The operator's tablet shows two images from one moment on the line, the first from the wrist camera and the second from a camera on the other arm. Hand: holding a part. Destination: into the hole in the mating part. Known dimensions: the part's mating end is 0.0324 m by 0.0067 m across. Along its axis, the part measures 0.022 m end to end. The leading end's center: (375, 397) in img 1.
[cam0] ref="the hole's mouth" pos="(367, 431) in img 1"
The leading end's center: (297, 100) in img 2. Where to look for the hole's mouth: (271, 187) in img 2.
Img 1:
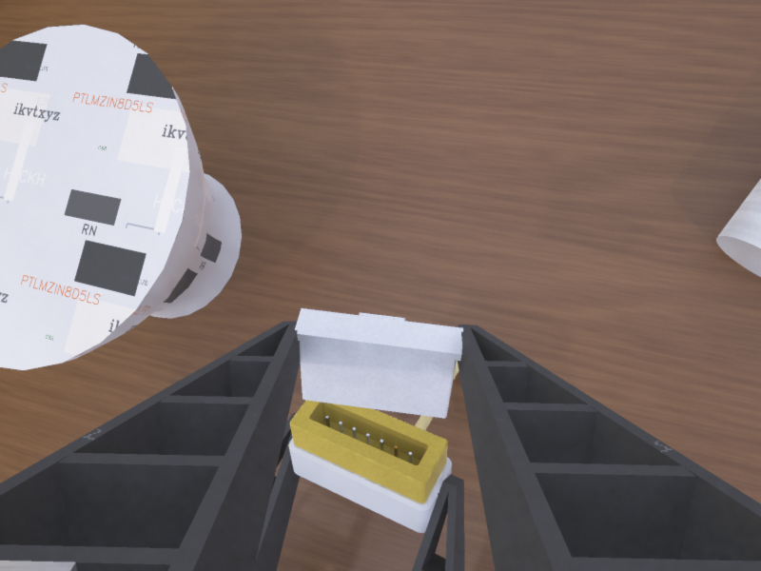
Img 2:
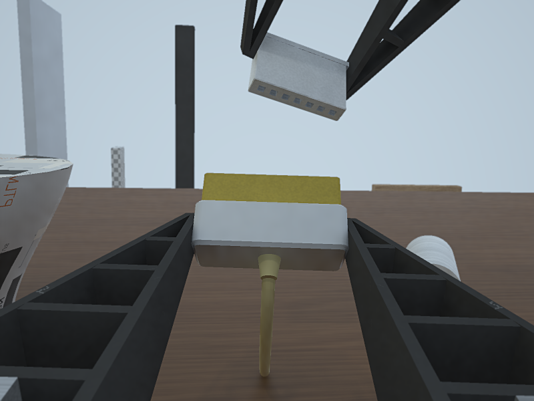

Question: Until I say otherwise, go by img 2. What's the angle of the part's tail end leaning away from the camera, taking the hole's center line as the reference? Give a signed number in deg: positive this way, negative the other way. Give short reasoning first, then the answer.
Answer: Leading end at (297, 100)
20 mm back along its center line: (300, 58)
If it were straight, that would be at (297, 56)
The difference has a component of 1.7 px away from the camera
At about 2.2 px/mm, that's 1.7 / 2.2 = 0.8 mm
Its tail end leans asin(0.8 / 20) = 2° that way, so its leading end points toward the camera
Final answer: 2
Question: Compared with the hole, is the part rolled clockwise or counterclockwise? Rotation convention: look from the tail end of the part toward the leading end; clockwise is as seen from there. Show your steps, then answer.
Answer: Across its leading end, its midline runs from (250, 85) to (342, 115)
Matched to the hole, that would run from (247, 97) to (347, 104)
So it's rolled about 20° counterclockwise
Final answer: counterclockwise
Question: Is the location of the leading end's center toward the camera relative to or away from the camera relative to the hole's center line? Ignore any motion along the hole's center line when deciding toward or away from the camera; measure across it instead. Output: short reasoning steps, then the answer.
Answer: Img 2: leading end at (297, 100), hole at (271, 187)
Img 1: leading end at (375, 397), hole at (367, 431)
Let g be the gap along the axis, d the offset away from img 2's camera, and s the offset to the right in img 2
s ≈ 7.7 mm
In img 2 it looks 28.1 mm out along the axis: 0.85 g - 0.52 d + 0.02 s = 28.1
In img 1 it looks 7.3 mm out along the axis: 0.56 g + 0.69 d - 0.46 s = 7.3
Solving: g = 28.4 mm, d = -7.3 mm
Final answer: toward
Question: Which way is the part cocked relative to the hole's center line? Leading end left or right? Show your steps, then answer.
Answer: Leading end at (297, 100)
20 mm back along its center line: (300, 58)
If it were straight, that would be at (297, 56)
The difference has a component of 2.9 px right
At about 2.9 px/mm, that's 2.9 / 2.9 = 1.0 mm
Its tail end leans asin(1.0 / 20) = 3° that way, so its leading end points left
Final answer: left
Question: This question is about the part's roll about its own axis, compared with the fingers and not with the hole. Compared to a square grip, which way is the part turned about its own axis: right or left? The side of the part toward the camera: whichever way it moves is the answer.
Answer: left
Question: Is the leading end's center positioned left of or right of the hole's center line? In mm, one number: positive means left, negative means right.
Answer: -7.7
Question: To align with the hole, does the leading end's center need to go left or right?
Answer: left
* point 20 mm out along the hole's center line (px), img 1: (364, 384)
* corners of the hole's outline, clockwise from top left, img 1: (321, 399), (429, 445), (417, 466), (308, 418)
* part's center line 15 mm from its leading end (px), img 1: (378, 354)
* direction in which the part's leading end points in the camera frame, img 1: [-0.04, 0.71, 0.70]
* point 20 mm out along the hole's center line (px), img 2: (273, 135)
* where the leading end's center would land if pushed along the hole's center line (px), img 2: (297, 174)
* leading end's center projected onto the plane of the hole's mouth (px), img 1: (379, 465)
